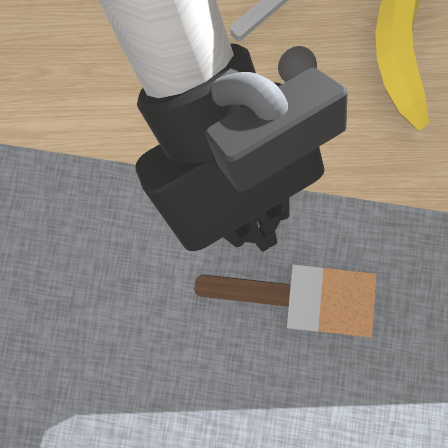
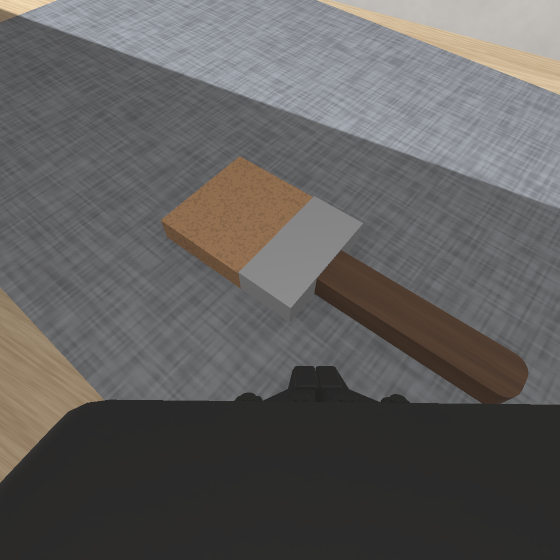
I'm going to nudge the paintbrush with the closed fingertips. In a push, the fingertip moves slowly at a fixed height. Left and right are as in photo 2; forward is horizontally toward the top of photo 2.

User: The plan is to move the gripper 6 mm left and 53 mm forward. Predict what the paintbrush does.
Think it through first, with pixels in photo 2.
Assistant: The push goes from (314, 384) to (294, 262).
In photo 2, it goes mostly up.
The center of mass is at (308, 259).
The push's line passes left of the center of mass.
Pushing up, left of the center of mass, turns it clockwise.
Answer: It slides, and turns clockwise by about 15° (seen from above).
